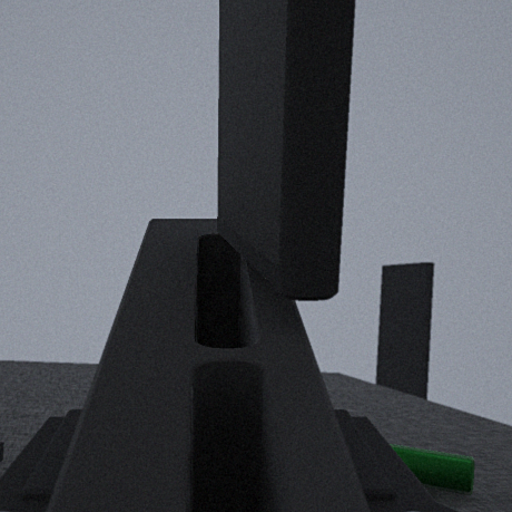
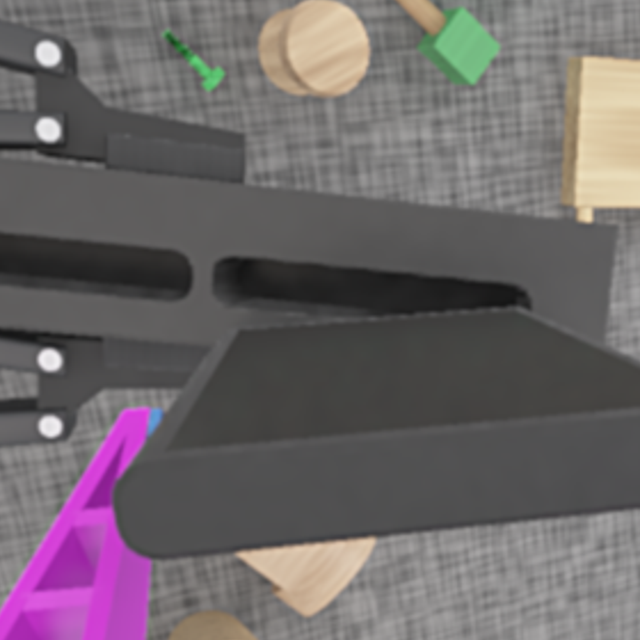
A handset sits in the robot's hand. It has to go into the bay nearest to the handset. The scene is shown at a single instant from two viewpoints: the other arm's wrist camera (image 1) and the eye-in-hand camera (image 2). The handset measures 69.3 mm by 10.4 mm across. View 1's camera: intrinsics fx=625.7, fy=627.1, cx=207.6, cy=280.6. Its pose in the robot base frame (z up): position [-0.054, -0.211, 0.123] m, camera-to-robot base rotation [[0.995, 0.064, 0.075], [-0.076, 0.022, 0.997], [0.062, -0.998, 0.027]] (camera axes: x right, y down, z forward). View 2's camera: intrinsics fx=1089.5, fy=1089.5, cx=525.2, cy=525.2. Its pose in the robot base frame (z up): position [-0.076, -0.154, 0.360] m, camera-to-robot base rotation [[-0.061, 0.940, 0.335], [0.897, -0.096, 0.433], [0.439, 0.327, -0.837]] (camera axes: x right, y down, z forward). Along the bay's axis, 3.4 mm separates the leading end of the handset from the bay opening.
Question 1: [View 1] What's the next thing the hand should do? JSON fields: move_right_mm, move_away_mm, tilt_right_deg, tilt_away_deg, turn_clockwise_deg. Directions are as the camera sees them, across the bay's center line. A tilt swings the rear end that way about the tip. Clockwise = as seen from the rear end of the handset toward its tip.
{"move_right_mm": -9.2, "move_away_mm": -2.8, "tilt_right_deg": 0, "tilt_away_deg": -6, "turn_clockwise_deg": 9}
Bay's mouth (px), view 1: (222, 277)
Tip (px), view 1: (264, 259)
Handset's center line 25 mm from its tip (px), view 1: (268, 142)
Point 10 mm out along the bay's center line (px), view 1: (222, 232)
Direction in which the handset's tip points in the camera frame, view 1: [-0.01, 0.97, 0.25]
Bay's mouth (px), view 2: (373, 296)
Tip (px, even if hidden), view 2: (380, 341)
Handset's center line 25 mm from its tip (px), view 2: (387, 354)
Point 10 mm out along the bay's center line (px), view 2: (371, 298)
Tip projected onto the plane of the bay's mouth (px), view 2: (380, 339)
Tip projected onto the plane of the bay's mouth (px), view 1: (264, 273)
